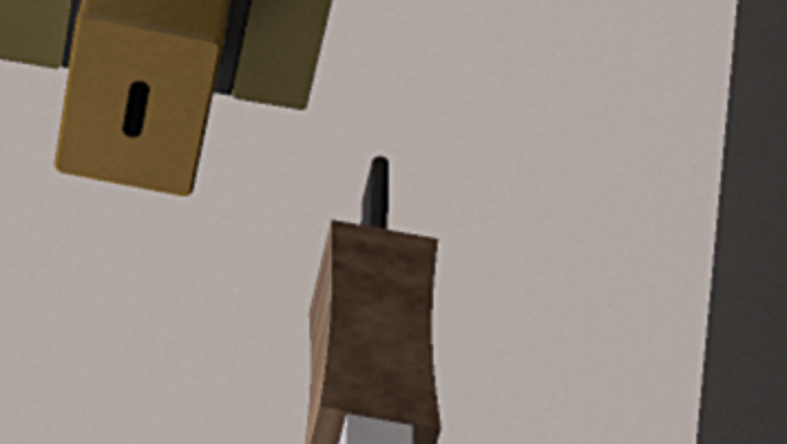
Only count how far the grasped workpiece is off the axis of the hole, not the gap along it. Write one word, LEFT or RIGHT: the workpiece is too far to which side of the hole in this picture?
RIGHT
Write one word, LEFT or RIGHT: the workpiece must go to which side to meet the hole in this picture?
LEFT
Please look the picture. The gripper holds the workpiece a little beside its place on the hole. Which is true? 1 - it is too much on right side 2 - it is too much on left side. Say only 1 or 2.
1
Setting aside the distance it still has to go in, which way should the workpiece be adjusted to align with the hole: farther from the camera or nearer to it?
Nearer
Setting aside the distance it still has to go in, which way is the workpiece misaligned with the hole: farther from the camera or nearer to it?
Farther
